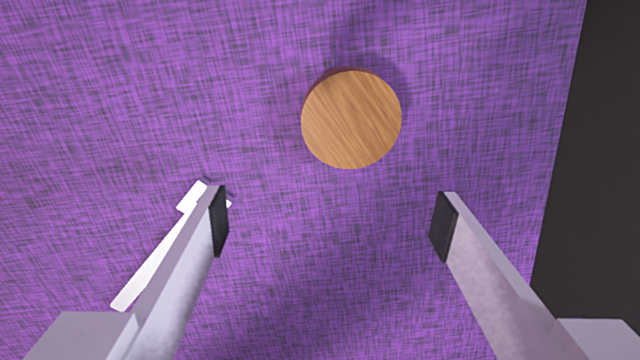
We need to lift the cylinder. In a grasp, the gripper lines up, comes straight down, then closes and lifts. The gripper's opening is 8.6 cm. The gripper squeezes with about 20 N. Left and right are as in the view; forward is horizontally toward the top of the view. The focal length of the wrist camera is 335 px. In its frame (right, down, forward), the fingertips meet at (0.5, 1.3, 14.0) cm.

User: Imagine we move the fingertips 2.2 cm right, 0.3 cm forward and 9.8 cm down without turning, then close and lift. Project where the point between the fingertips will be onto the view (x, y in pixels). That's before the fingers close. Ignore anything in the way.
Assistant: (356, 129)

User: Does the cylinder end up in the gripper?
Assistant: No
